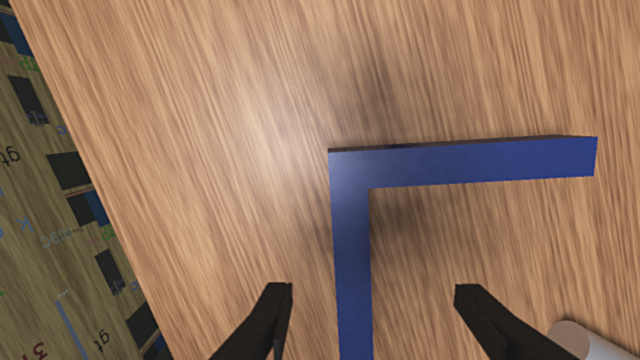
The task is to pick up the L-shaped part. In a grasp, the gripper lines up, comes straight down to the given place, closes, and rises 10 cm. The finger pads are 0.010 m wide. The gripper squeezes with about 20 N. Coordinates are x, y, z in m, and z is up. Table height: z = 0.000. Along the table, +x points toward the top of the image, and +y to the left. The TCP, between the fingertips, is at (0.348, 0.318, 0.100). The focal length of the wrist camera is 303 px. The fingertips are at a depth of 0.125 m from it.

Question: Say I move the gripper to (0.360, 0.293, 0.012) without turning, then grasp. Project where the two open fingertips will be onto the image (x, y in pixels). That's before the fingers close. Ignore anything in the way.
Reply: (344, 206) and (440, 206)

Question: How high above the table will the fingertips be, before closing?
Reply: 0.012 m

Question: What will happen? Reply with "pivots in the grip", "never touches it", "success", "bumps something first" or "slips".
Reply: bumps something first

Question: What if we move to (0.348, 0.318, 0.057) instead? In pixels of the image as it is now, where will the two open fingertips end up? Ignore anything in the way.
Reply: (301, 249) and (421, 250)

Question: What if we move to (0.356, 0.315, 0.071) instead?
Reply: (305, 247) and (437, 247)

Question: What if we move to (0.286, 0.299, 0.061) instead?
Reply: (336, 353) and (451, 354)

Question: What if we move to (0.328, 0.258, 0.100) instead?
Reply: (437, 337) and (598, 339)
